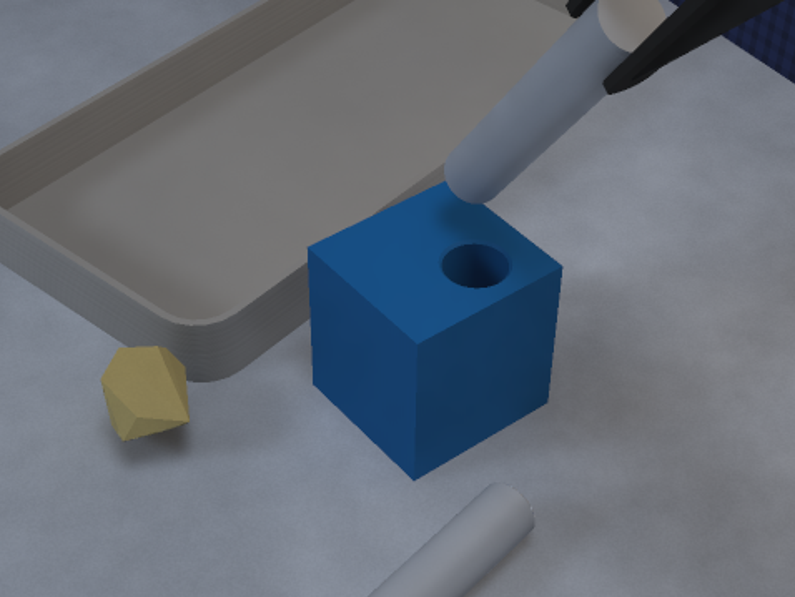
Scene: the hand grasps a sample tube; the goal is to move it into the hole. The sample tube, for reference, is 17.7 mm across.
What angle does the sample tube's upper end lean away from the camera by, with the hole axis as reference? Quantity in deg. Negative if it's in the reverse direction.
-28
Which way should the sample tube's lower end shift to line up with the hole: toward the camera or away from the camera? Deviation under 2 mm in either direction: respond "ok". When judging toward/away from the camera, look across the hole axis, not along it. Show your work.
Lower end at (471, 175), hole at (475, 263)
Gap along the axis ≈ 17.3 mm
Pushed straight in, it lands at (469, 223)
Its miss has a component of 39.6 px away from the camera
Scale that way ≈ 2.25 px/mm
Offset = 39.6 / 2.25 = 17.6 mm
=> toward
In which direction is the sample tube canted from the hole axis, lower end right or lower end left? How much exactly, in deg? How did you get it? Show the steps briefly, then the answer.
Lower end at (471, 175)
50 mm back along its center line: (544, 104)
If it were straight, that would be at (480, 22)
The difference has a component of 68.5 px right
At about 3.88 px/mm, that's 68.5 / 3.88 = 17.7 mm
Its upper end leans asin(17.7 / 50) = 21° that way, so its lower end points left
=> left, 21°
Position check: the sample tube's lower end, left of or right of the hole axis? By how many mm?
left, 2.4 mm
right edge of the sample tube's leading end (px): (497, 181)
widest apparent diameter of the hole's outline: 68 px
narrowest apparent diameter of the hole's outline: 44 px
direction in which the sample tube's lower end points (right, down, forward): [-0.36, 0.24, 0.90]
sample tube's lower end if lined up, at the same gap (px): (478, 215)
